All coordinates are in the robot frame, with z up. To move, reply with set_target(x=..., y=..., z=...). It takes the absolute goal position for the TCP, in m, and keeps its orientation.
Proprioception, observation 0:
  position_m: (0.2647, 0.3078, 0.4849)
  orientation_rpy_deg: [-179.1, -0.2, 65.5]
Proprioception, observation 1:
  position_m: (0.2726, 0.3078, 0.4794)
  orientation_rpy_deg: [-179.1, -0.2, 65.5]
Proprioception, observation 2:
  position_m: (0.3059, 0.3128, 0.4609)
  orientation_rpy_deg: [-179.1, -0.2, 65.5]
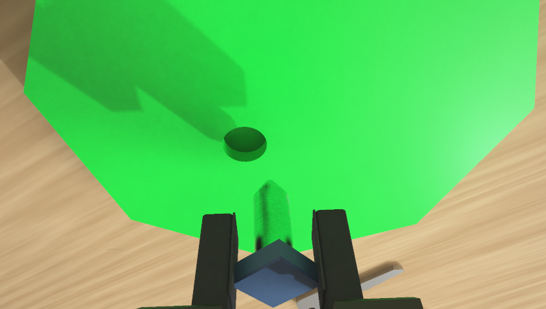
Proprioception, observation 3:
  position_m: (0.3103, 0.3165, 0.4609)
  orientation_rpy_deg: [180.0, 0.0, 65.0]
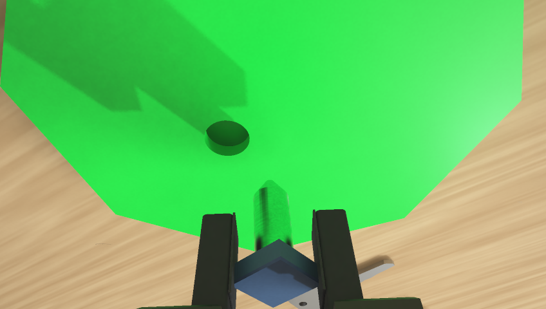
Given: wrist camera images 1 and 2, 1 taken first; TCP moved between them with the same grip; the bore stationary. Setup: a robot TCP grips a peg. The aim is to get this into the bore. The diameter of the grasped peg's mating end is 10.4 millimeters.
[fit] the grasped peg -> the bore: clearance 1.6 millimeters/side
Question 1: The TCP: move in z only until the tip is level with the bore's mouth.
set_target(x=0.3103, y=0.3165, z=0.4526)

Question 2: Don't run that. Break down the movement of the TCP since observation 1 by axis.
(0.0377, 0.0087, -0.0185)

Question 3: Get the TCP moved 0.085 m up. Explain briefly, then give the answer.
Now at (0.3103, 0.3165, 0.4609)
Move by (0.0000, 0.0000, 0.0850)
x: 0.3103 + 0.0000 = 0.3103
y: 0.3165 + 0.0000 = 0.3165
z: 0.4609 + 0.0850 = 0.5459
So: set_target(x=0.3103, y=0.3165, z=0.5459)
